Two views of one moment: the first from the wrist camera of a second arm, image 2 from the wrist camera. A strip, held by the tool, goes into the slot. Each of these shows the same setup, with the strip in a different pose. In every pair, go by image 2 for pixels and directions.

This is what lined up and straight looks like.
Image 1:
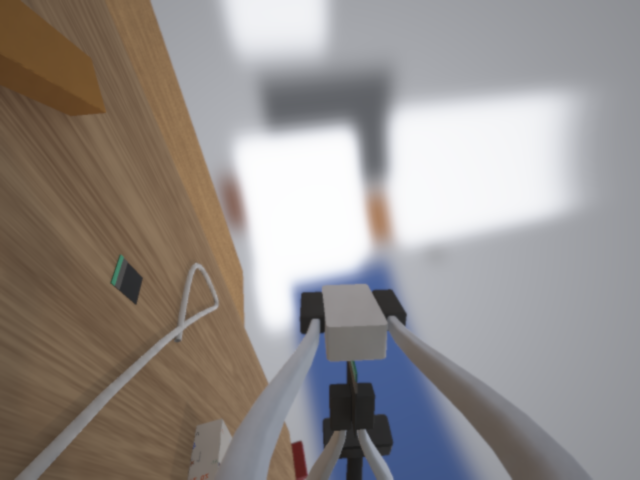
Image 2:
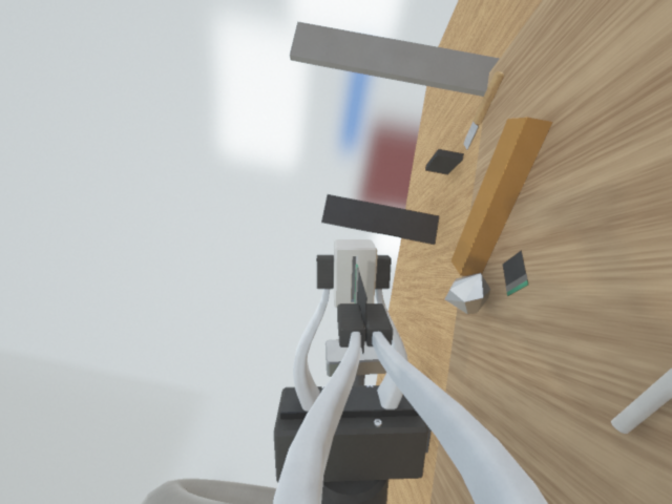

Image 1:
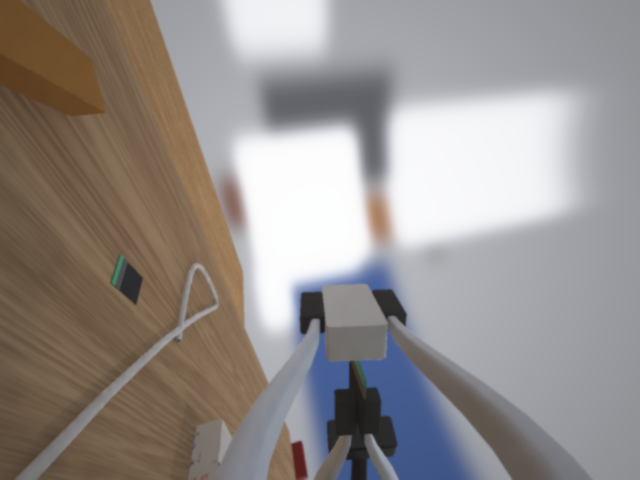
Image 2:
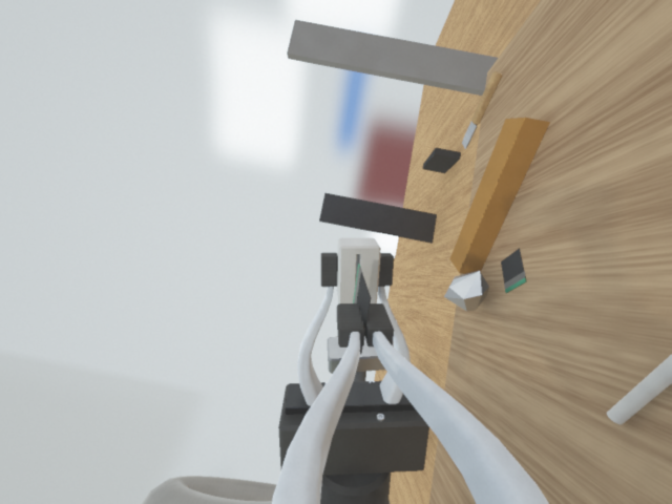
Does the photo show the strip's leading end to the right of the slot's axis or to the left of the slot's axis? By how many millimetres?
Left, 3 mm
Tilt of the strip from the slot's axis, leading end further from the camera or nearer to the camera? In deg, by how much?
0 degrees
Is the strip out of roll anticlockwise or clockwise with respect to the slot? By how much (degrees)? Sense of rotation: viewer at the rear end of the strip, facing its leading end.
Clockwise, 5 degrees
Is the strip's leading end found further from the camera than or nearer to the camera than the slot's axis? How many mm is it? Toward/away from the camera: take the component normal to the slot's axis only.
Nearer, 1 mm
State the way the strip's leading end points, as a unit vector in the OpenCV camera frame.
[-0.05, -0.34, 0.94]
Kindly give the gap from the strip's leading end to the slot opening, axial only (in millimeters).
13 mm

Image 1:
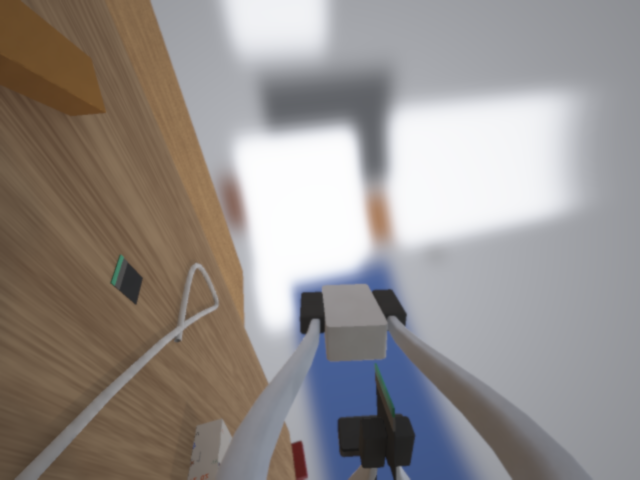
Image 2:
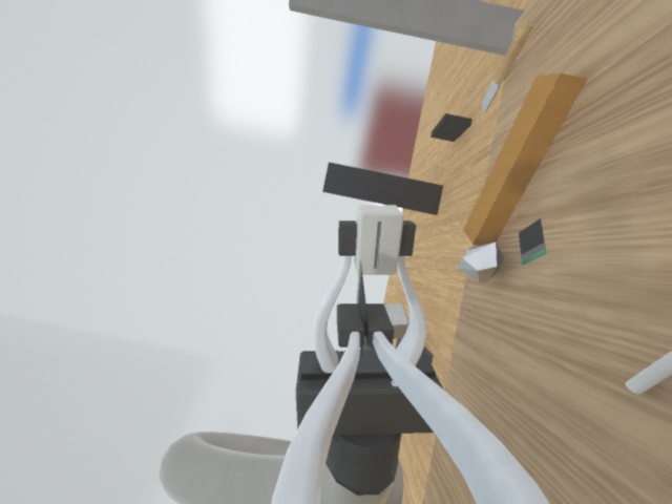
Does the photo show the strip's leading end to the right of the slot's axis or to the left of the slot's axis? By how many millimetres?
Left, 15 mm
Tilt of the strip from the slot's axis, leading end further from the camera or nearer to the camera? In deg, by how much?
Nearer, 5 degrees
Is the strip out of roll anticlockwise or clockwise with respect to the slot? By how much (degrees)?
0 degrees
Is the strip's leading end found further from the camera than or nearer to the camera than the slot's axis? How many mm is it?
Further, 9 mm
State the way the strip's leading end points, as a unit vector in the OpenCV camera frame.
[0.01, -0.53, 0.85]
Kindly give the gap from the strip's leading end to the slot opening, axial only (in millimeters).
15 mm
